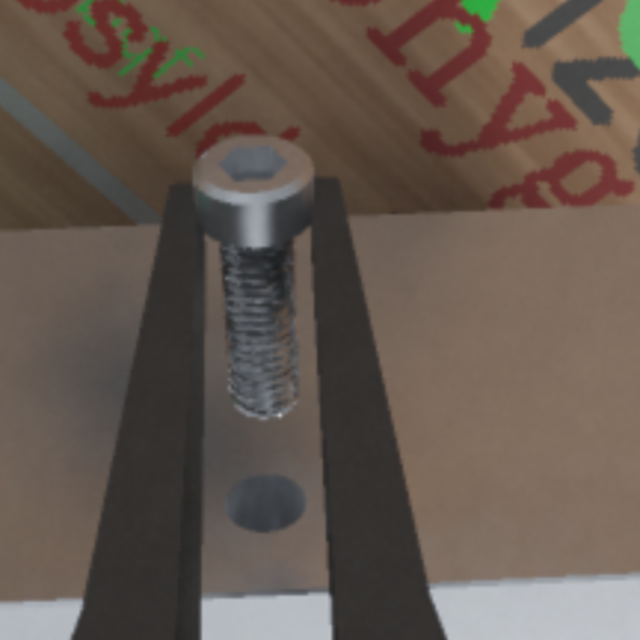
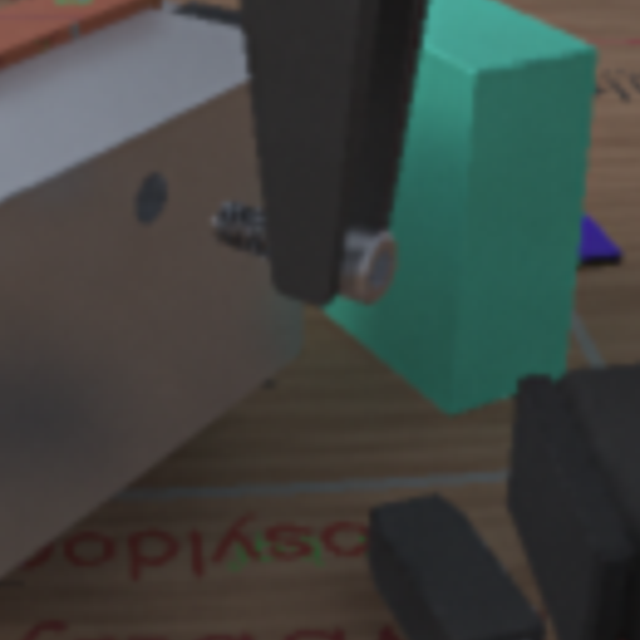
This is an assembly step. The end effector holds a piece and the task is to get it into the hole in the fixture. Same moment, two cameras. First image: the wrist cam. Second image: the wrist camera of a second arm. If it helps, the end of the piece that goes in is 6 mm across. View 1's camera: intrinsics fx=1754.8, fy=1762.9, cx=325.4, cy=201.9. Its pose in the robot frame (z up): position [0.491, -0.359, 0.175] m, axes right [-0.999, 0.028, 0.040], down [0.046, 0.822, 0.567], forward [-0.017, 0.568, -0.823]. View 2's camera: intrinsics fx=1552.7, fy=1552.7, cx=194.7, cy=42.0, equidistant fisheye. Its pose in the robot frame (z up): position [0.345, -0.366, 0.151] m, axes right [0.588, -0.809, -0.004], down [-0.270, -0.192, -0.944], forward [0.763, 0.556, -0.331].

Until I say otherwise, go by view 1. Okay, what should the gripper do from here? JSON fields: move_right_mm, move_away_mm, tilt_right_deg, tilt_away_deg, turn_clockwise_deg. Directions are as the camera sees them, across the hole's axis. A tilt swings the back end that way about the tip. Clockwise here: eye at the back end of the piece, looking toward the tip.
{"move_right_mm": -0.5, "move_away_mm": 0.3, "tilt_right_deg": 0, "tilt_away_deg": 0, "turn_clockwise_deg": 0}
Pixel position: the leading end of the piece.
(265, 396)
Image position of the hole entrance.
(265, 502)
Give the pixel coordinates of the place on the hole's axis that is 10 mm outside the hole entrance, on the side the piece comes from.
(260, 417)
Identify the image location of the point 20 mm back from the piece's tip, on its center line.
(254, 199)
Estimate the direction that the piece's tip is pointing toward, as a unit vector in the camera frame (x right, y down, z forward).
[0.02, 0.82, 0.57]
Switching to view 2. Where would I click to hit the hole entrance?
(151, 198)
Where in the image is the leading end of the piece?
(225, 221)
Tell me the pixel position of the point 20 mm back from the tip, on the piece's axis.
(358, 262)
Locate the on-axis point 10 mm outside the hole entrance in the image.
(211, 217)
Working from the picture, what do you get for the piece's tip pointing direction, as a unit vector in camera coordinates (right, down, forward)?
[-0.81, -0.19, 0.56]
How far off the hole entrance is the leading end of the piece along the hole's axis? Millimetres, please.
13 mm
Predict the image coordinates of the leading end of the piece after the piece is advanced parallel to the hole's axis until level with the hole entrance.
(149, 197)
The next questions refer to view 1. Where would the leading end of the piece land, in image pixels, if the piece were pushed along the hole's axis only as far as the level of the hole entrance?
(271, 505)
